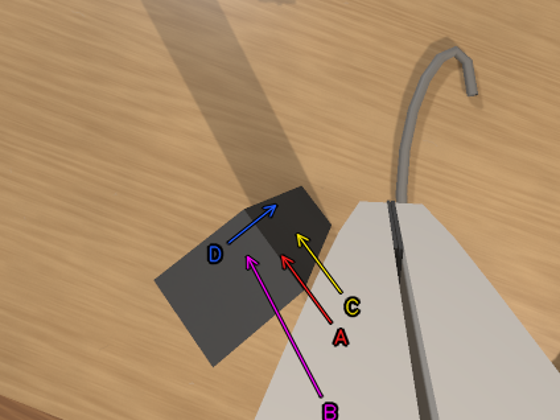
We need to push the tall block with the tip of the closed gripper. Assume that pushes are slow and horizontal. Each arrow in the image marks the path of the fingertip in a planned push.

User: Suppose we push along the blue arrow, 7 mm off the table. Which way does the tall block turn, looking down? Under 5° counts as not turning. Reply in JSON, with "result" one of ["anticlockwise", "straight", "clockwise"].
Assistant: {"result": "clockwise"}

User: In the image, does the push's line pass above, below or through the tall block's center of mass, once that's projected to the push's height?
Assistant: Above it

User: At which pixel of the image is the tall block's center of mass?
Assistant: (273, 242)

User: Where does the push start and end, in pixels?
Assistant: From (228, 242) to (275, 205)
